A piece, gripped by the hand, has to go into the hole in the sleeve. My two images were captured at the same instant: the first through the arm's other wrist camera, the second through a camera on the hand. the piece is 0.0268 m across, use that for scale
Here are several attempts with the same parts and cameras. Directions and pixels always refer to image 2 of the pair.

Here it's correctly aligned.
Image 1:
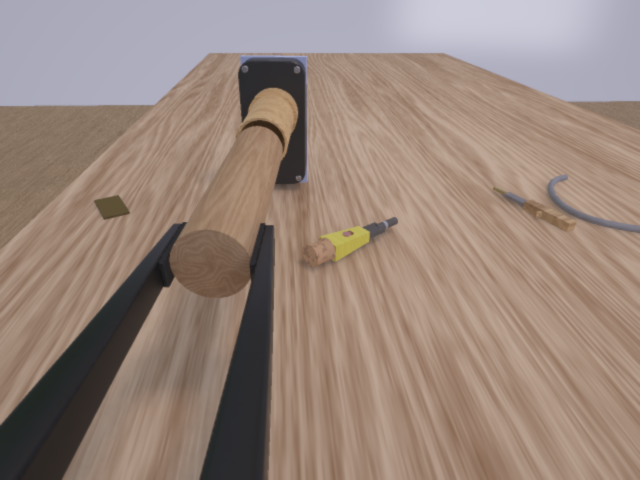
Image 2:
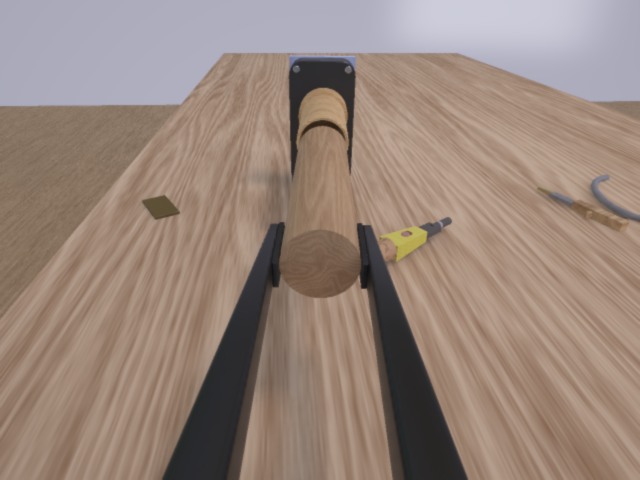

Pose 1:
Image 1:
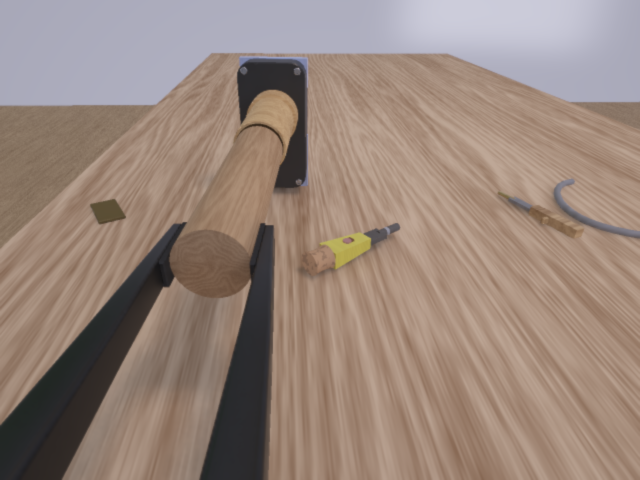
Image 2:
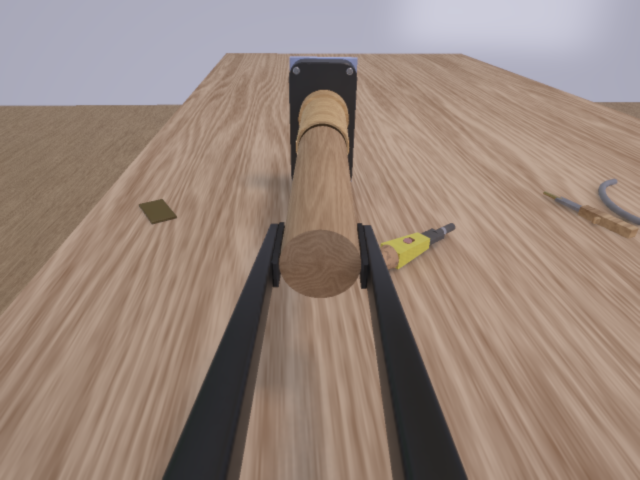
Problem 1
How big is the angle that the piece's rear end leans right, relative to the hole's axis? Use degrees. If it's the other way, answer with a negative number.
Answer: 0
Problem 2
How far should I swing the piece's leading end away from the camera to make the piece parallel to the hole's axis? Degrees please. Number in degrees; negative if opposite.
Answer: 0
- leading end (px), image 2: (322, 150)
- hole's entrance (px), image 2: (322, 147)
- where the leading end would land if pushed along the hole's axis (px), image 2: (322, 147)
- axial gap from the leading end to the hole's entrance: 3.6 mm

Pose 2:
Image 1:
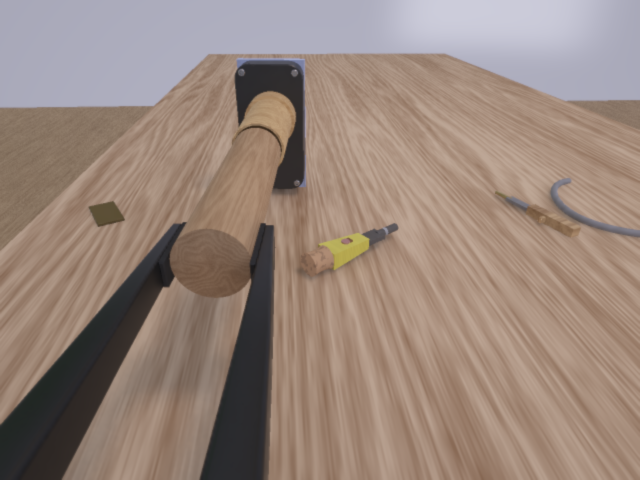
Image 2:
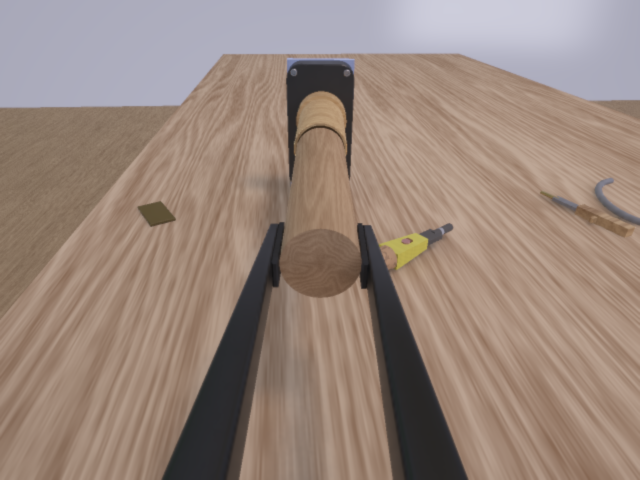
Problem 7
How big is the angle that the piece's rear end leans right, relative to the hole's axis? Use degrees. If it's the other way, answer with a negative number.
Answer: 1
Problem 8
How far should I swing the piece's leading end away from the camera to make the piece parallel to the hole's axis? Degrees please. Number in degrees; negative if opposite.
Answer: -1
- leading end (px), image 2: (320, 151)
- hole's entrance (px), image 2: (320, 149)
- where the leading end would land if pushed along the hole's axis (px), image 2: (320, 149)
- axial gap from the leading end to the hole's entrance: 4.1 mm

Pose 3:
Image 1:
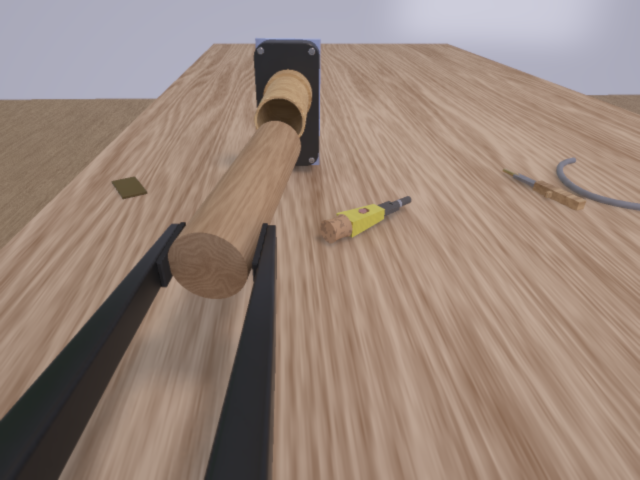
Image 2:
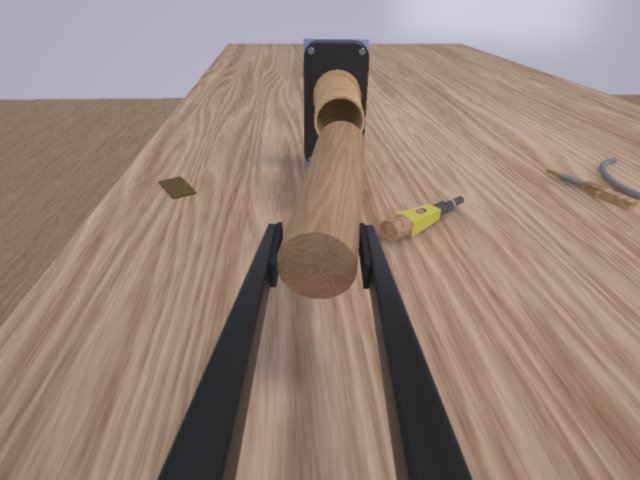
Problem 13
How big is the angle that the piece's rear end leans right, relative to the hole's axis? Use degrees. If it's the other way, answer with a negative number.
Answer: -6
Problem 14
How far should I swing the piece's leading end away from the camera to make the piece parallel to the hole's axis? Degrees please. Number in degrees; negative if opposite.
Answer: 1
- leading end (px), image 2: (341, 144)
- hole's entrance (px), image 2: (339, 121)
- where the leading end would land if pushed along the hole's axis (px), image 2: (339, 131)
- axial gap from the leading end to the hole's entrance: 24.3 mm
